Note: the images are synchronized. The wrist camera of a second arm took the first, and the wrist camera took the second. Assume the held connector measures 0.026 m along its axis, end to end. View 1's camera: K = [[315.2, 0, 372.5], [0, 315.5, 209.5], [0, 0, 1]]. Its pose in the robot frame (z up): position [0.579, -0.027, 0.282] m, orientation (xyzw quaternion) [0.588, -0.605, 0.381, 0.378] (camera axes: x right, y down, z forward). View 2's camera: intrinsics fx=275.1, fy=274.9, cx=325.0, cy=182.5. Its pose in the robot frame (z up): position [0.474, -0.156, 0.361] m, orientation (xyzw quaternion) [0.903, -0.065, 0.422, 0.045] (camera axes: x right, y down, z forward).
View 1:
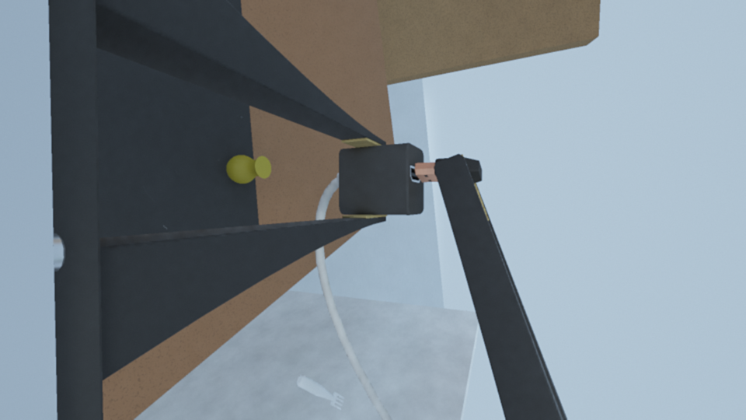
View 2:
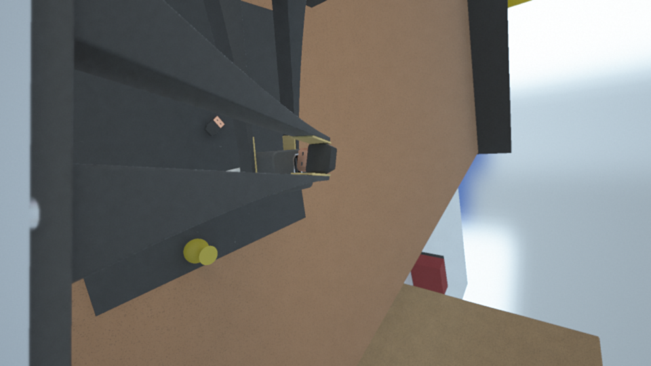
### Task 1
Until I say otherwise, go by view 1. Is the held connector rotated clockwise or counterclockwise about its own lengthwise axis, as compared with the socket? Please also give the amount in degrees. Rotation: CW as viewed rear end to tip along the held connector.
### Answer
Clockwise, 15.6°

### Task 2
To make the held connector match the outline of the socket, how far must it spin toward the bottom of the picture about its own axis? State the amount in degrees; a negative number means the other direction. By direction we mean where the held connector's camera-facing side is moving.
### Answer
15.6

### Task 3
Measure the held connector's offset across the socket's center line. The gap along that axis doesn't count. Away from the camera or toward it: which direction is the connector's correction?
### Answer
Away from the camera.

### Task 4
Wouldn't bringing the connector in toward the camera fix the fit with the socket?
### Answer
No

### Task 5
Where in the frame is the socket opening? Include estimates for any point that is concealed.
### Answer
(415, 174)

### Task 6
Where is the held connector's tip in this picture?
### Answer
(419, 173)

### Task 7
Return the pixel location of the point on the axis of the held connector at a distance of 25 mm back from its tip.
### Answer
(477, 171)

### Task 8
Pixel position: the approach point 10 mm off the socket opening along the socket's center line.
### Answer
(437, 173)

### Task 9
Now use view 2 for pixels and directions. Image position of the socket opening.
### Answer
(297, 166)

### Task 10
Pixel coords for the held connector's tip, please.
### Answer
(300, 159)

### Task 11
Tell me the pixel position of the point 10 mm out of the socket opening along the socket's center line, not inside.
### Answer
(309, 166)

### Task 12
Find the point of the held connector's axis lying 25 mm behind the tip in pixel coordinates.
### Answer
(331, 158)

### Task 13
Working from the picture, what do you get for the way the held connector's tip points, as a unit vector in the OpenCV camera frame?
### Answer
[-0.76, -0.03, 0.65]

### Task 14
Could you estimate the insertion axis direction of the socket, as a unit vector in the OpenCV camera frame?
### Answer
[-0.76, -0.03, 0.65]

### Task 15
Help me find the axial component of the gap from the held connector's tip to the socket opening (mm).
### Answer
3.0 mm

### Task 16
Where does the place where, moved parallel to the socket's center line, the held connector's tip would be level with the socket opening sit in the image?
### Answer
(296, 159)

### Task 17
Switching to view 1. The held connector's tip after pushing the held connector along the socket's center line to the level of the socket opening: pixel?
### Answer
(412, 174)

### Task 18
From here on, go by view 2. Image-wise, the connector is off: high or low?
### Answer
High

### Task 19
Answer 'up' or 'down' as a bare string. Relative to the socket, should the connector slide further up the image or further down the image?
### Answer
down
